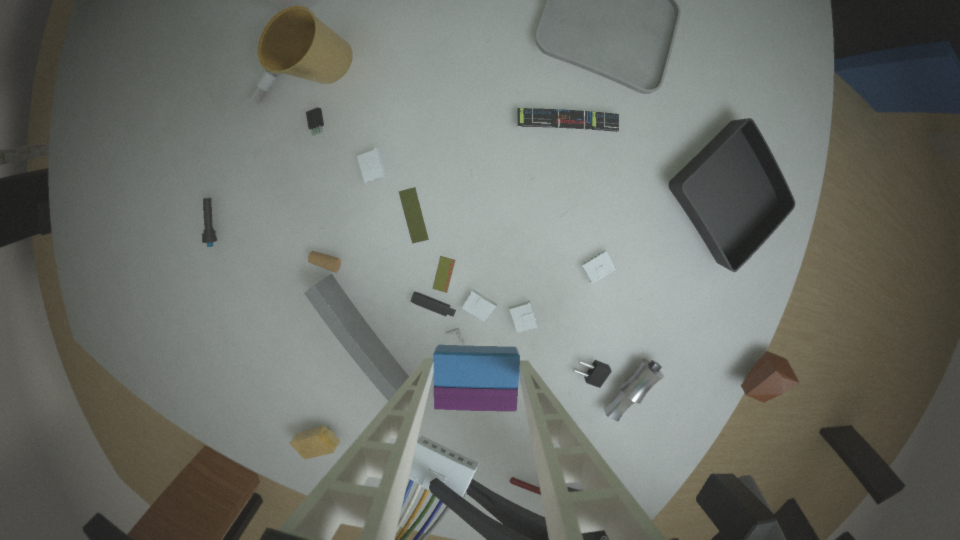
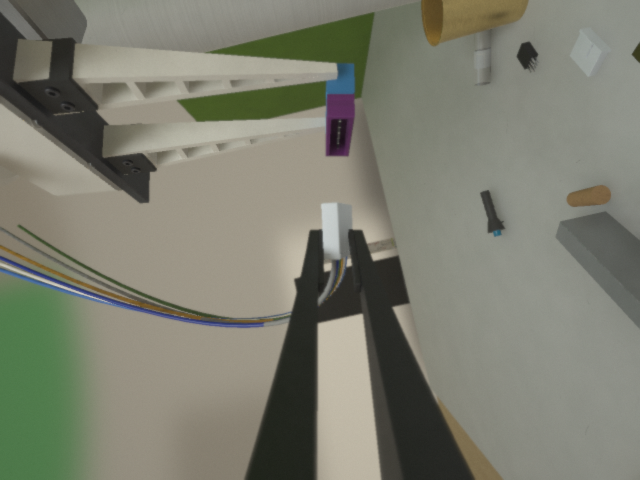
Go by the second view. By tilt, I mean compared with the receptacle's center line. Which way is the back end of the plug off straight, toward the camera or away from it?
Away from the camera, by 17.7°.
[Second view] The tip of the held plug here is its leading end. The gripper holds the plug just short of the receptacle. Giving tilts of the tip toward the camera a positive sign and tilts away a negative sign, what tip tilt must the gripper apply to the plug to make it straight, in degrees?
-17.7°
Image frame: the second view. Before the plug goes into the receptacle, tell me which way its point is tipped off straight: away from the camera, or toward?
Toward
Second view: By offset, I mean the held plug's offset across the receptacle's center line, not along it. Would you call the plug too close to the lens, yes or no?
No
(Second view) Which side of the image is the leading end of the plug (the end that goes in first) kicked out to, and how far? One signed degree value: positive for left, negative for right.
2.2°
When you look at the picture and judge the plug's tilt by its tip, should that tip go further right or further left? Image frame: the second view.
The tip should go further right.
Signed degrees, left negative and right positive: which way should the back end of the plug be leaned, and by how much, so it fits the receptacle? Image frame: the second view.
-2.2°
